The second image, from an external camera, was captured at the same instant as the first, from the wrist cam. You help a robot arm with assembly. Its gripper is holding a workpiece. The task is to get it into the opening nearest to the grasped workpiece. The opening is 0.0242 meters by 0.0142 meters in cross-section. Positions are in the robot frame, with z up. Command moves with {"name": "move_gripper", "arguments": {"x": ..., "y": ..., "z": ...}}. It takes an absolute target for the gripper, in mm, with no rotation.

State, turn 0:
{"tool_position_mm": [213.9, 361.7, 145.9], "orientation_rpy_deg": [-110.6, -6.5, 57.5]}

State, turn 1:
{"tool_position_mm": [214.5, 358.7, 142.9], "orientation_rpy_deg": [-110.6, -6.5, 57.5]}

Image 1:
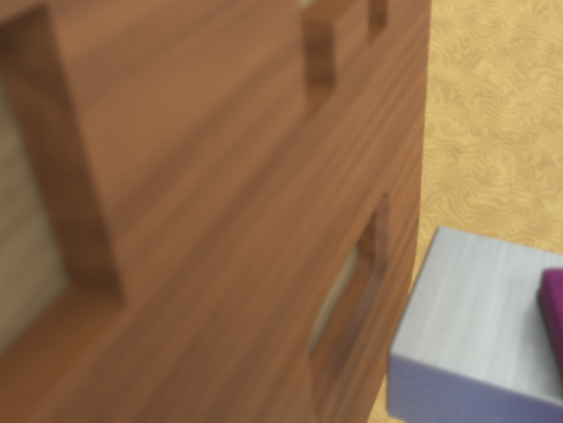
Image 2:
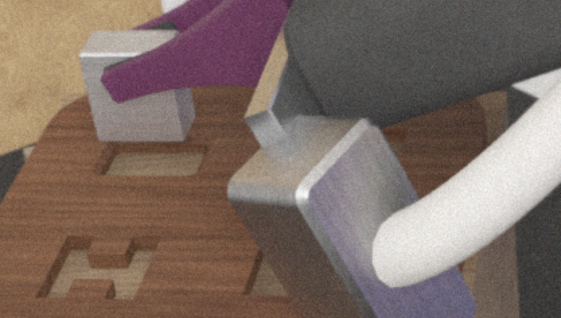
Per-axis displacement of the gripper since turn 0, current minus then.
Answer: [0.6, -3.0, -3.0]

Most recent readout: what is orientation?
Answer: [-110.6, -6.5, 57.5]

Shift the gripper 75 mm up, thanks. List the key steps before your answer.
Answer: Now at [214.5, 358.7, 142.9]
Move by [0.0, 0.0, 75.0]
x: 214.5 + 0.0 = 214.5
y: 358.7 + 0.0 = 358.7
z: 142.9 + 75.0 = 217.9
Answer: {"name": "move_gripper", "arguments": {"x": 214.5, "y": 358.7, "z": 217.9}}
